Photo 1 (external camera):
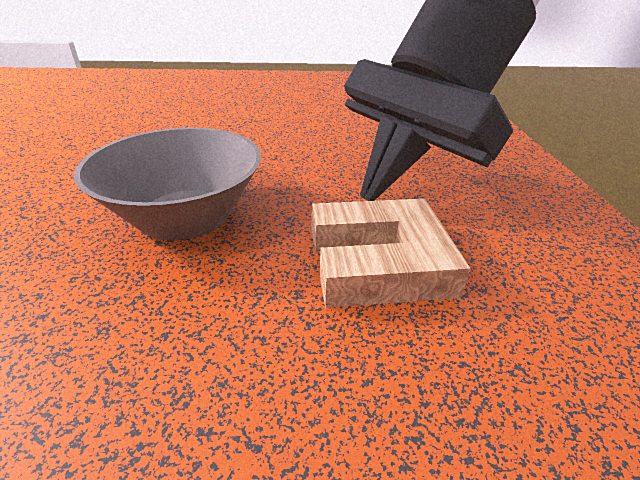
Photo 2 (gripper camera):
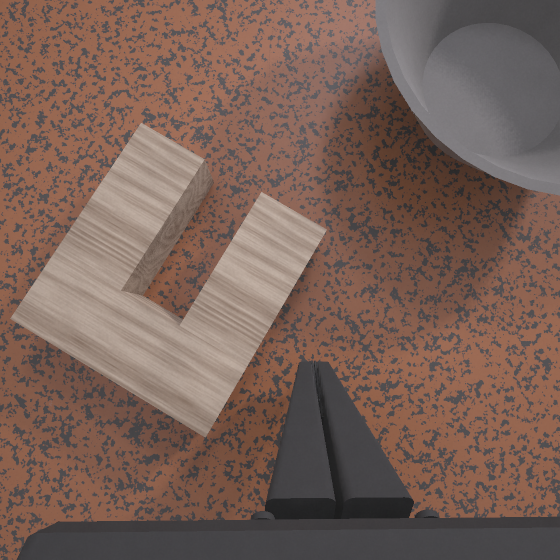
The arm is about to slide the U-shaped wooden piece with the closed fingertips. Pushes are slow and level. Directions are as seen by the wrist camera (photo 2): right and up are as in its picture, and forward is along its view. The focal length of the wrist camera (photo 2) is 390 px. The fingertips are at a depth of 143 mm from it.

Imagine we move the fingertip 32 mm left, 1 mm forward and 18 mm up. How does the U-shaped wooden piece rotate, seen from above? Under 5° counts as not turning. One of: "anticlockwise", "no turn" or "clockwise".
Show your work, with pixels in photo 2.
The push goes from (313, 365) to (228, 315).
In photo 2, it goes mostly left.
The center of mass is at (174, 285).
The push's line passes through the center of mass.
Pushing left, through the center of mass, slides it with almost no turn.
Answer: no turn
